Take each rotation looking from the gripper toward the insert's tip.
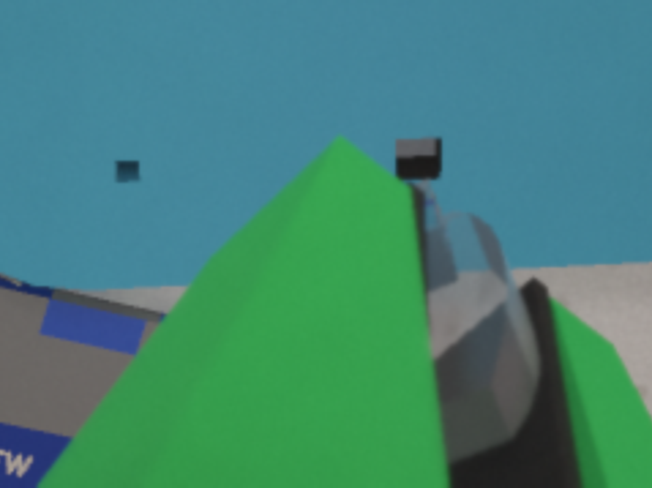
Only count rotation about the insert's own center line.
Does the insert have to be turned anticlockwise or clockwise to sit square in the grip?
Anticlockwise
